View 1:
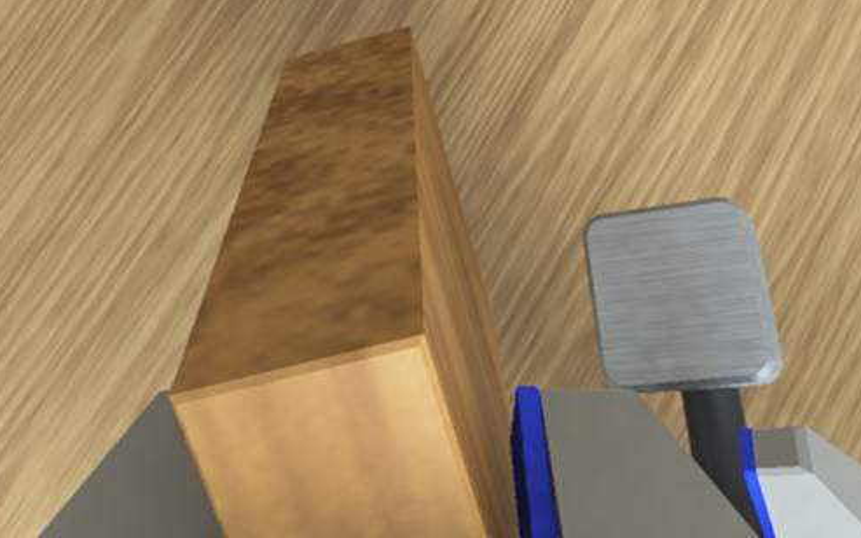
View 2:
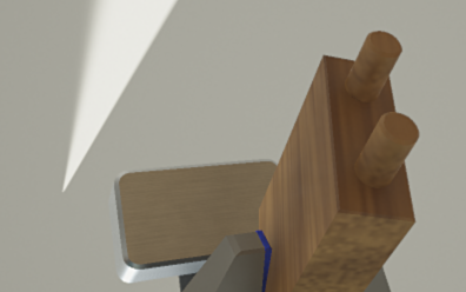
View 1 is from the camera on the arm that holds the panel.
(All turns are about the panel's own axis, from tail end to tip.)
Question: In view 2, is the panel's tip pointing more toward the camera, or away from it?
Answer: Toward
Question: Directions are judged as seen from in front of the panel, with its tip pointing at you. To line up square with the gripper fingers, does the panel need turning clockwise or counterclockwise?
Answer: Counterclockwise
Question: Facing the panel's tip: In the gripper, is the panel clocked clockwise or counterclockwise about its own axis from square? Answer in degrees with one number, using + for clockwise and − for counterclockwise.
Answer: 15
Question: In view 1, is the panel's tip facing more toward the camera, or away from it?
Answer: Away
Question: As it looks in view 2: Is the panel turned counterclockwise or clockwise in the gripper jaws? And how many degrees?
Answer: 15° clockwise
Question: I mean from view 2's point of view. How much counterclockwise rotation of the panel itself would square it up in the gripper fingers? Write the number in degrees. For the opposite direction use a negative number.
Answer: 15
